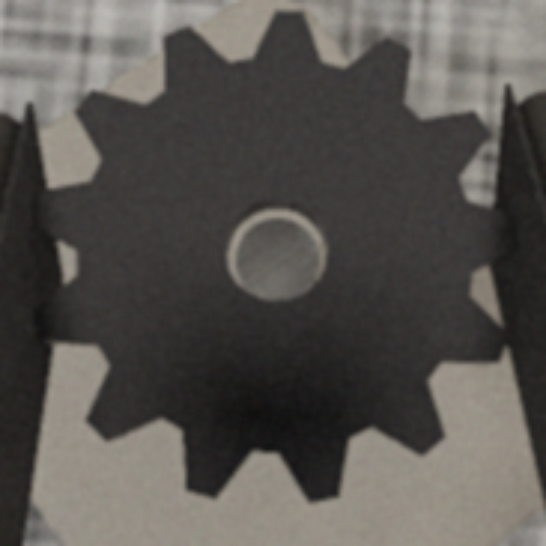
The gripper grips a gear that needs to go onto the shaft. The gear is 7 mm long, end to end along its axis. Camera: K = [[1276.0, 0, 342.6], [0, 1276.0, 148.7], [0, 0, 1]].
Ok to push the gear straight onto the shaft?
Yes. It's lined up and straight, so guide it straight on.
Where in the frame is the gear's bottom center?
[276, 257]
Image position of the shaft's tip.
[277, 259]
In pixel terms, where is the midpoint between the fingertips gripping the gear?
[274, 185]
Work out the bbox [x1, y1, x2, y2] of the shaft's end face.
[235, 217, 319, 301]
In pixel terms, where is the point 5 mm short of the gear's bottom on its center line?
[276, 251]
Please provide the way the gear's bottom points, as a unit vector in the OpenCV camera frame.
[-0.05, 0.19, 0.98]
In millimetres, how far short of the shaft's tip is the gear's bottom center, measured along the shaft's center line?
Hard to tell from nearly end-on: probably 0 to 7 mm. A side view would help.
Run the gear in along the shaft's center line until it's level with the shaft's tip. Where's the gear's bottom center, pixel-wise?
[276, 261]
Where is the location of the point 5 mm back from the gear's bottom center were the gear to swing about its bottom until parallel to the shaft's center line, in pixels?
[277, 251]
